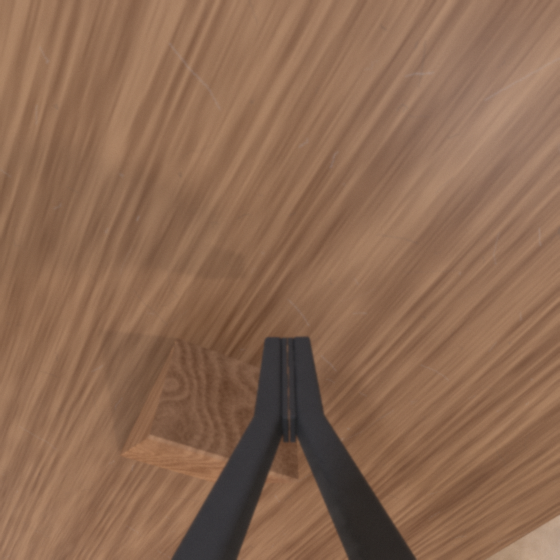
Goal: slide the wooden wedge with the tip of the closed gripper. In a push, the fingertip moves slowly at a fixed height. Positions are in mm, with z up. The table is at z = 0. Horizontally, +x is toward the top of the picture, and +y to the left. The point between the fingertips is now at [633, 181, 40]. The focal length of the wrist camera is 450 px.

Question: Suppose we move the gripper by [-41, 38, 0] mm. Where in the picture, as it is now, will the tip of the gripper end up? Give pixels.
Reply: [180, 436]

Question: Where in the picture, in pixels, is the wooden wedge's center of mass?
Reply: [207, 431]

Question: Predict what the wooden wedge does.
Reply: It slides, and turns counterclockwise by about 15° (seen from above).

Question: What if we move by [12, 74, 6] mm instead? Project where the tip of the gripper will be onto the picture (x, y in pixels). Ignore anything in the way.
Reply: [26, 332]

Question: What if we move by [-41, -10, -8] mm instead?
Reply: [312, 416]

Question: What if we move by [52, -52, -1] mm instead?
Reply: [500, 187]
